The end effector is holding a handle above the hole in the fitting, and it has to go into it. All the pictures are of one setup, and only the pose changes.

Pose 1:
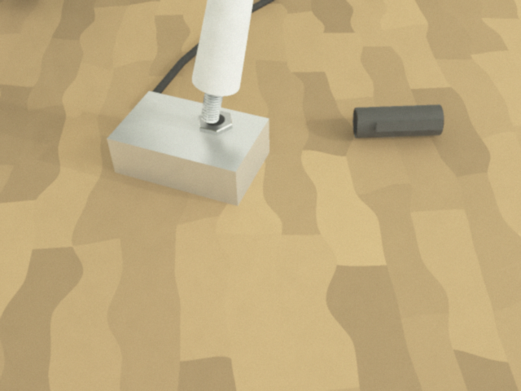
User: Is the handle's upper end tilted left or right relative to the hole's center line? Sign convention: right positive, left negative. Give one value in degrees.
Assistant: 13
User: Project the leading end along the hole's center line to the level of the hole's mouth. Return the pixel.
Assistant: (210, 123)

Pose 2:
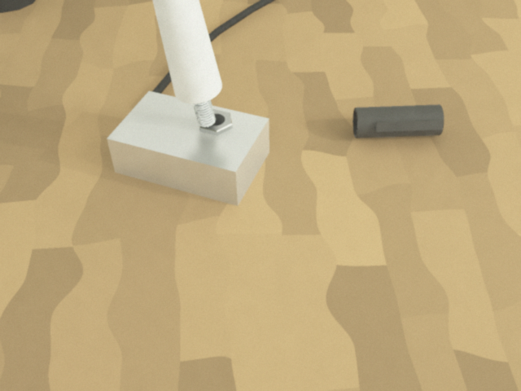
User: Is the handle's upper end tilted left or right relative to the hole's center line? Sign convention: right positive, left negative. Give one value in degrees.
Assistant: -7
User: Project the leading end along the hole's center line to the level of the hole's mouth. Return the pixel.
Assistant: (206, 122)
